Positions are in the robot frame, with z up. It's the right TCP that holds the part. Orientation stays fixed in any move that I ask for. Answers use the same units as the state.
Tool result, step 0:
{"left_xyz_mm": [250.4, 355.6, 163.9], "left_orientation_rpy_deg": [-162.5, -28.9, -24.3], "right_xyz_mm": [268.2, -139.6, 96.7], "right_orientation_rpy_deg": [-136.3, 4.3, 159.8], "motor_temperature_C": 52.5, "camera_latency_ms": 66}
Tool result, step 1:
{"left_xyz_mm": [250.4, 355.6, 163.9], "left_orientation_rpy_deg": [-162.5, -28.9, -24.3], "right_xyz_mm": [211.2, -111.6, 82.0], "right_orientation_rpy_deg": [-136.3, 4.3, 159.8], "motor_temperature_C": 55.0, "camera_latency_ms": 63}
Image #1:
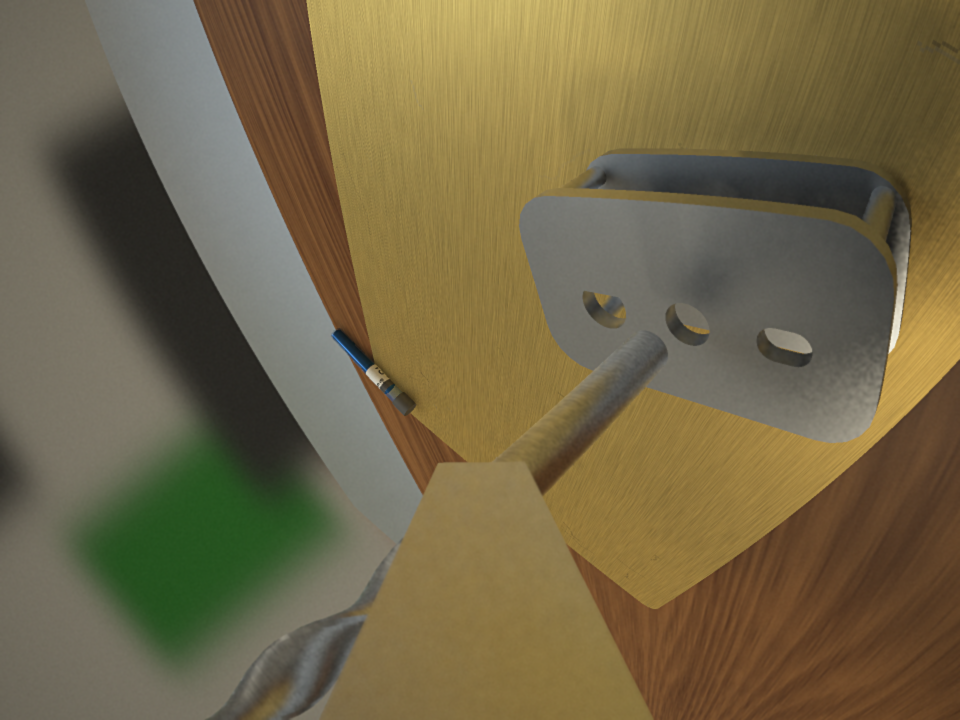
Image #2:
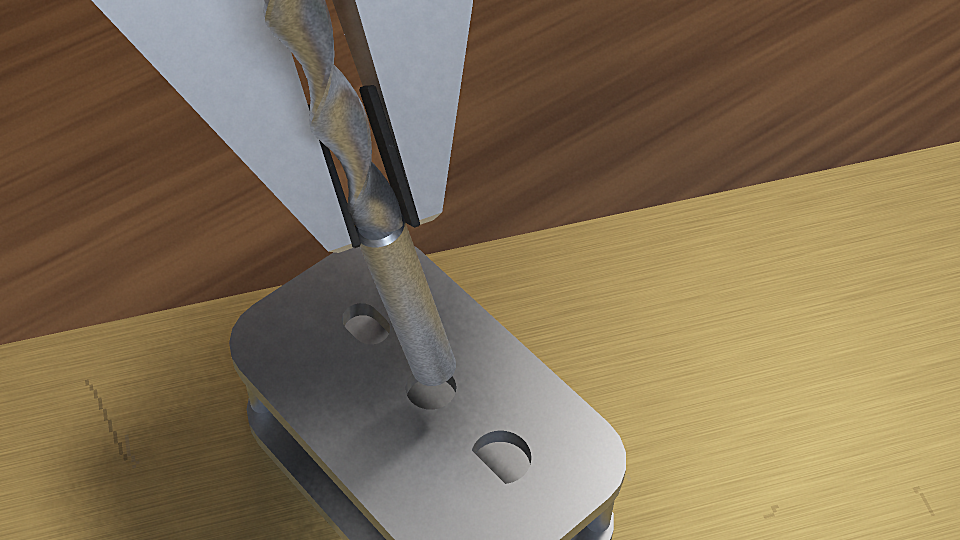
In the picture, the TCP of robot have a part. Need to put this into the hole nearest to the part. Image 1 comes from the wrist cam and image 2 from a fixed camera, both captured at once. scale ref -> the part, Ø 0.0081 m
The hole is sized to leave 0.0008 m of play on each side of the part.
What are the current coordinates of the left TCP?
[250.4, 355.6, 163.9]
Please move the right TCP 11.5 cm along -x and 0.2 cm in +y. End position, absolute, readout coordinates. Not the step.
[96.2, -109.6, 82.0]
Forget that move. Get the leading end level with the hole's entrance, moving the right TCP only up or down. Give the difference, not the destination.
[0.0, 0.0, -10.1]
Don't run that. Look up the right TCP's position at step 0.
[268.2, -139.6, 96.7]
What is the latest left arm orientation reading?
[-162.5, -28.9, -24.3]
